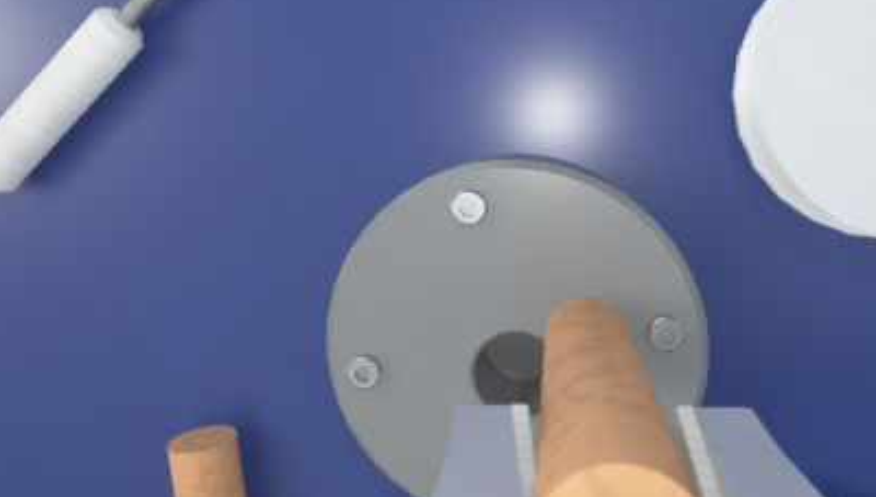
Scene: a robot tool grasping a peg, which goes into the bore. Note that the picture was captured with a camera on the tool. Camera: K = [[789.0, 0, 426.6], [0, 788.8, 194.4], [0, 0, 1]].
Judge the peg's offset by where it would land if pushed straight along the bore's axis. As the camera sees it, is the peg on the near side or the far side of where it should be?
the near side
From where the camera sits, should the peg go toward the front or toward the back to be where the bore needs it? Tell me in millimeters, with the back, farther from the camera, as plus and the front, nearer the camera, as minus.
+8.4 mm
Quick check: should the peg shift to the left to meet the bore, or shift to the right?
It should shift to the left.
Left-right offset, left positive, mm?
-12.9 mm
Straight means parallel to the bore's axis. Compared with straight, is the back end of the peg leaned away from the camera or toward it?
Toward the camera
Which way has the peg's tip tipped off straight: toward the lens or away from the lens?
Away from the lens, by 3°.
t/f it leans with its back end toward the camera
true
